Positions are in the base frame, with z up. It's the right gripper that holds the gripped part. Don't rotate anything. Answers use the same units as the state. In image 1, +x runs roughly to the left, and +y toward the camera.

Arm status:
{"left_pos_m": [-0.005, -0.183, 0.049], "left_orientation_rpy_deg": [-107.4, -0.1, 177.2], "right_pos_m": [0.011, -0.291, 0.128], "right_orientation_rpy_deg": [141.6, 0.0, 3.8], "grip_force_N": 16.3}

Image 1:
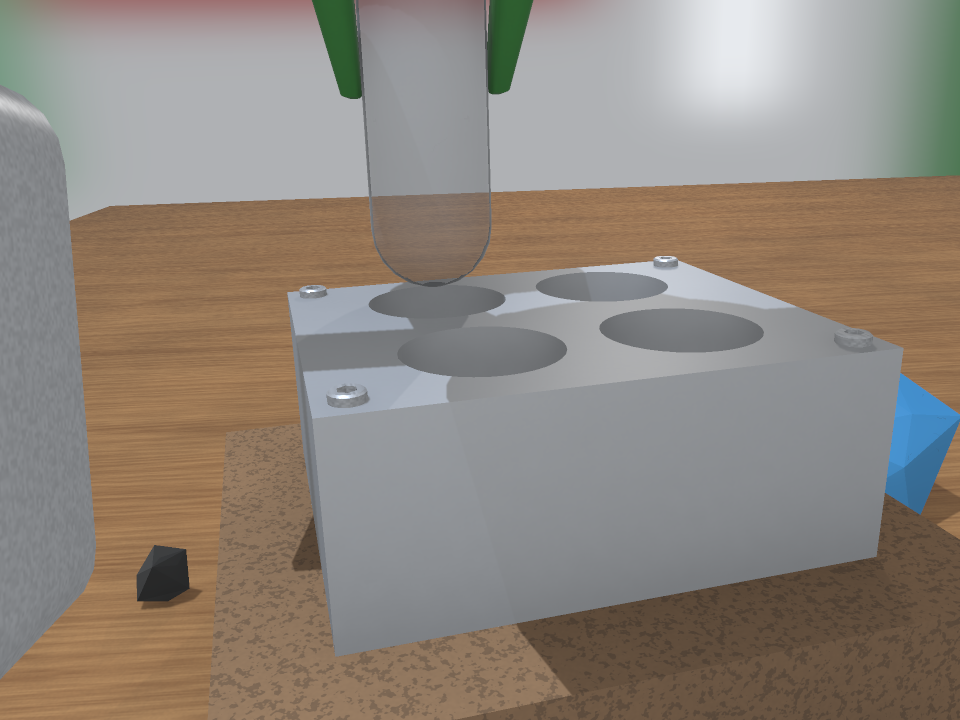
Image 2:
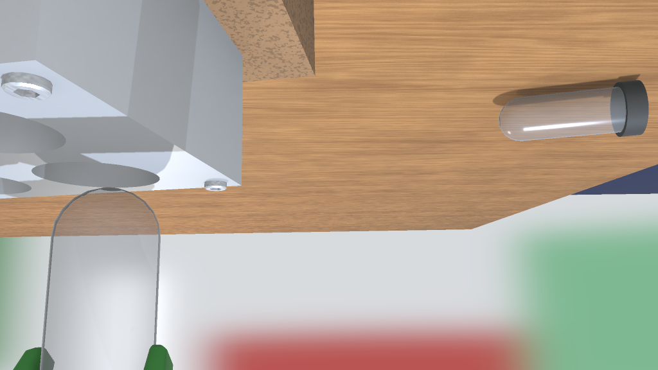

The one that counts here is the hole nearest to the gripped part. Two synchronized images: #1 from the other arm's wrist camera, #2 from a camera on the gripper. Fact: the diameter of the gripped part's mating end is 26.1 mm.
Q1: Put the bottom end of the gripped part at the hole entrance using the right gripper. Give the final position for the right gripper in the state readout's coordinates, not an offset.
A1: [0.010, -0.284, 0.126]

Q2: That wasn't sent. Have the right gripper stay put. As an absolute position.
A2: [0.011, -0.291, 0.128]
